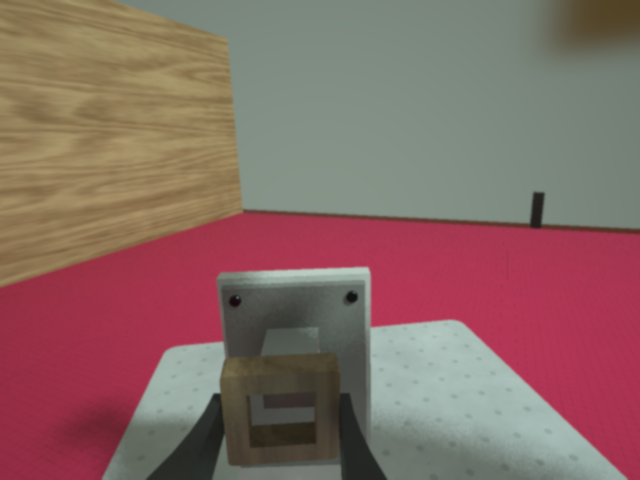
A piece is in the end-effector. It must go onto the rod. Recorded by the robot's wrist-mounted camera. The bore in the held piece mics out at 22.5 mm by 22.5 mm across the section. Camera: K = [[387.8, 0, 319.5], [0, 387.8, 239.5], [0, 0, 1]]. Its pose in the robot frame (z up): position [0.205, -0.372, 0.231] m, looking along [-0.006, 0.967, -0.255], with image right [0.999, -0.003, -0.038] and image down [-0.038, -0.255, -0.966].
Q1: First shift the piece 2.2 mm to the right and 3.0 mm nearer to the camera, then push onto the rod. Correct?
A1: No. Tilt the piece's tail end 5 degrees to the left and 5 degrees nearer to the camera, pivoting on its leading end. Roll it 2 degrees anticlockwise, as seen from its tail end. Then make that move, and guide it straight on.
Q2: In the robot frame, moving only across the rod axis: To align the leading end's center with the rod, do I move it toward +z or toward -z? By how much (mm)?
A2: +z, 2.6 mm
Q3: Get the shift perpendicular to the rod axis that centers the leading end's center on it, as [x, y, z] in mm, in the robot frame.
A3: [2.6, 0.0, 2.6]
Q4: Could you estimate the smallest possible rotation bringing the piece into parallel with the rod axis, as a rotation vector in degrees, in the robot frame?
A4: [-6, 0, -4]
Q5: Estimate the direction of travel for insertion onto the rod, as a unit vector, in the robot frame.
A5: [0.00, 1.00, 0.00]
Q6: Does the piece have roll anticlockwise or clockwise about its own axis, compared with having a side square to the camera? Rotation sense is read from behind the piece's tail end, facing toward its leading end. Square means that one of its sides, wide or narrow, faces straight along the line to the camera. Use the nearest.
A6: Anticlockwise
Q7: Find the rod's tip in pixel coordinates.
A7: (290, 383)
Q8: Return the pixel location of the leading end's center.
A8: (282, 399)
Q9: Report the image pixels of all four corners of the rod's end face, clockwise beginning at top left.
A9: (259, 358), (318, 356), (320, 406), (264, 408)
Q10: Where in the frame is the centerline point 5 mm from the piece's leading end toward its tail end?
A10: (282, 409)
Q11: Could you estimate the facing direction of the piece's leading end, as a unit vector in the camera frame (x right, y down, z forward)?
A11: [-0.08, -0.35, 0.93]
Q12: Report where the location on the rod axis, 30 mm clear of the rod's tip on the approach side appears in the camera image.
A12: (283, 446)
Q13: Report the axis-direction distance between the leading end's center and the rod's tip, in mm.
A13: 5.3 mm
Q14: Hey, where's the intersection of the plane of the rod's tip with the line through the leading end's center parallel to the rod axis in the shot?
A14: (283, 389)
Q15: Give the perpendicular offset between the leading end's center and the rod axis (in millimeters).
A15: 3.7 mm
